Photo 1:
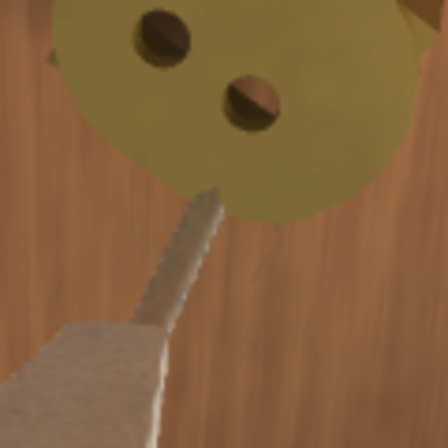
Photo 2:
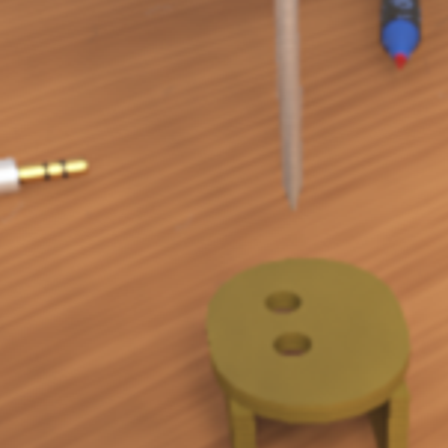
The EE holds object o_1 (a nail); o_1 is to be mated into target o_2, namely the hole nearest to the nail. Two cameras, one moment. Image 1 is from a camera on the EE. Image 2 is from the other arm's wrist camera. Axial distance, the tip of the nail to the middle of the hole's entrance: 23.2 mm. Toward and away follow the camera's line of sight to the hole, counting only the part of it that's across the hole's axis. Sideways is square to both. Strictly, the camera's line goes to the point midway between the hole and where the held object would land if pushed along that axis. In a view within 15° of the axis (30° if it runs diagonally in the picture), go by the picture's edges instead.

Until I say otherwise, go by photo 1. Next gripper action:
It's lined up and straight, so slide it straight in.
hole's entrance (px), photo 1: [250, 104]
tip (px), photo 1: [215, 189]
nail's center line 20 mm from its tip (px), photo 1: [165, 294]
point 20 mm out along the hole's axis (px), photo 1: [215, 180]
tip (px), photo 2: [293, 210]
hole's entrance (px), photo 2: [292, 344]
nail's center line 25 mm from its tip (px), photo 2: [287, 32]
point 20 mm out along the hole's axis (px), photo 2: [288, 230]
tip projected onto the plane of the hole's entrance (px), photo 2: [297, 344]
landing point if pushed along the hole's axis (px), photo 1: [256, 99]
